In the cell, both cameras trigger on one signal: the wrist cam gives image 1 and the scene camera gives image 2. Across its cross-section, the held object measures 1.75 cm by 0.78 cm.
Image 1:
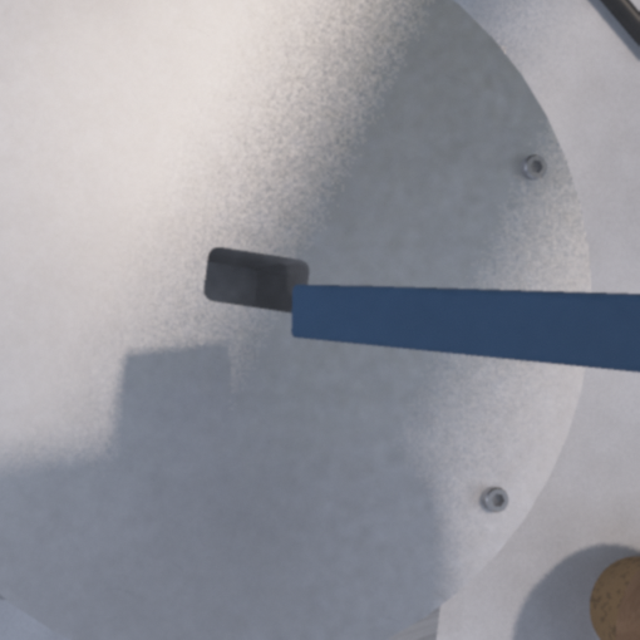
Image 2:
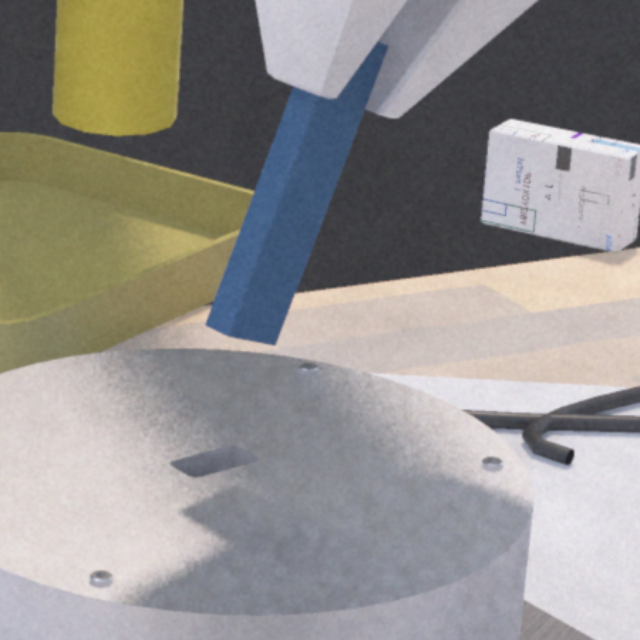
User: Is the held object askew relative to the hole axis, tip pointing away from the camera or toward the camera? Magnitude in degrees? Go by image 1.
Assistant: toward, 21 deg

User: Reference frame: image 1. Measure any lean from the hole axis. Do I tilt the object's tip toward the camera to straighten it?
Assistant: No.

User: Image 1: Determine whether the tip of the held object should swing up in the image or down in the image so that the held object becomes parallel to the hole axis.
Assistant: down

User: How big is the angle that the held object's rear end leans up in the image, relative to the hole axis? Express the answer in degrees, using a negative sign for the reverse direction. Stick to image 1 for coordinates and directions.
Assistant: -5

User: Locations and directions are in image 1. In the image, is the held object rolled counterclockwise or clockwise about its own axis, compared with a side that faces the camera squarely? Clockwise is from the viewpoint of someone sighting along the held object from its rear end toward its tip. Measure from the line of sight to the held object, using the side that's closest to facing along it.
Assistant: counterclockwise

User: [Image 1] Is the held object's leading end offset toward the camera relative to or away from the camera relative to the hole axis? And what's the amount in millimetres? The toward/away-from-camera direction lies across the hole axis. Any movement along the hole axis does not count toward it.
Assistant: toward, 1.2 mm

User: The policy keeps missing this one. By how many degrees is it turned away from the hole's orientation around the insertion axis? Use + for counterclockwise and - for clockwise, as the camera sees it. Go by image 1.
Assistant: 8°
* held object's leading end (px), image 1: [334, 311]
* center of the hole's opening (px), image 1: [256, 280]
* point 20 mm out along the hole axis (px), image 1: [302, 274]
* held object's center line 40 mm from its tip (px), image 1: [615, 328]
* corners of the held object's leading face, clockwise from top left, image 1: [292, 284], [376, 285], [374, 336], [291, 337]
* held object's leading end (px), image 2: [240, 335]
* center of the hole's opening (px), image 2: [214, 461]
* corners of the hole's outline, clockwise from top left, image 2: [165, 462], [235, 443], [263, 459], [193, 479]
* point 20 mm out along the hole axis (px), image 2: [219, 379]
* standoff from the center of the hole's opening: 32.8 mm
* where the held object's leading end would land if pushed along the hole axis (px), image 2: [232, 470]
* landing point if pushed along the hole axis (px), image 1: [253, 313]

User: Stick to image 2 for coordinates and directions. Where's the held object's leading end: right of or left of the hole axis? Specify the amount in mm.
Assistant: right, 4.1 mm

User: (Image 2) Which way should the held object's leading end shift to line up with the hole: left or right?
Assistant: left
